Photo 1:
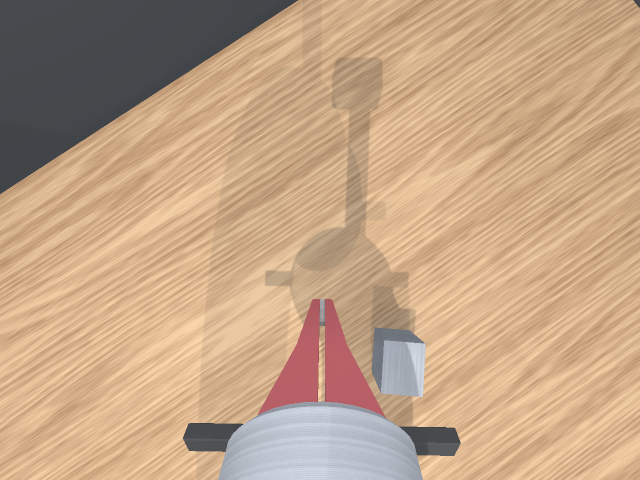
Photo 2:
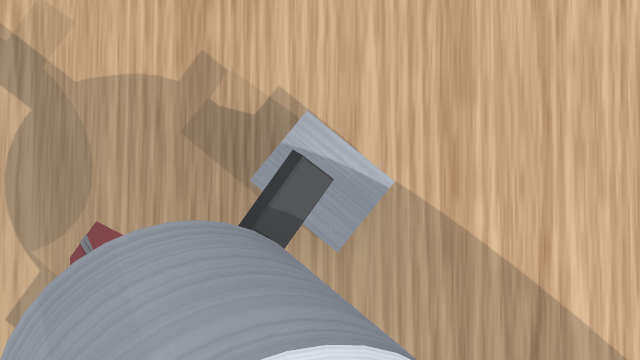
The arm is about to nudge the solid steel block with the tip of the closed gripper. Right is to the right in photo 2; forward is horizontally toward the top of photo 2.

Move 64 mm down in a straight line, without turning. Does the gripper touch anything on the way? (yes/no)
yes
